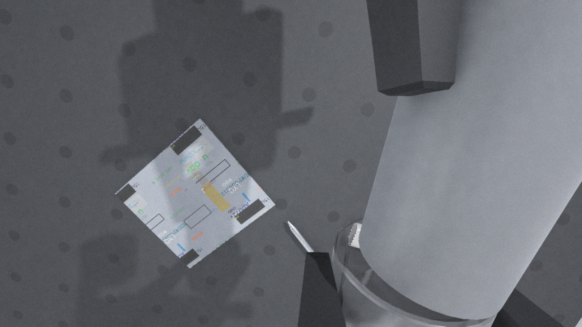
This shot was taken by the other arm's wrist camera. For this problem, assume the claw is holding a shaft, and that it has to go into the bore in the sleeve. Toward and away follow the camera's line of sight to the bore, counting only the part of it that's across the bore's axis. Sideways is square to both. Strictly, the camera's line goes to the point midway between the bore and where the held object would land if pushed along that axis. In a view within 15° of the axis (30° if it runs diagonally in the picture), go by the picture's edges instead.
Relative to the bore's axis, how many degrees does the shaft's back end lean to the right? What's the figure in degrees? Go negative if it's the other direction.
4
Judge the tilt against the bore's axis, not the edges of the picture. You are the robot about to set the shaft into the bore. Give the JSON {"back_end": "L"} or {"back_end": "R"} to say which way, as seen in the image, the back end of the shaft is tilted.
{"back_end": "R"}
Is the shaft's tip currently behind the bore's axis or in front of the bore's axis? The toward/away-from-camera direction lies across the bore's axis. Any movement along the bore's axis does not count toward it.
In front
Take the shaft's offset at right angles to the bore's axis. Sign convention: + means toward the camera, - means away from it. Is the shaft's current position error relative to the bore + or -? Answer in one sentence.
The error is +.
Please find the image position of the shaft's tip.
[422, 257]
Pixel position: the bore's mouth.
[407, 256]
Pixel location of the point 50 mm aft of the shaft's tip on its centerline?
[518, 27]
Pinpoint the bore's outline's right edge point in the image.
[480, 286]
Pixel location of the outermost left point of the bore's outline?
[350, 232]
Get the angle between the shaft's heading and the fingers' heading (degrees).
16 degrees
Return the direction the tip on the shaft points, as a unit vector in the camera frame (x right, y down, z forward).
[-0.13, 0.93, 0.35]
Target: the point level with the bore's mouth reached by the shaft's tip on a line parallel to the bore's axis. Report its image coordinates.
[419, 267]
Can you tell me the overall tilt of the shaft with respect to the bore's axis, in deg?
5 degrees
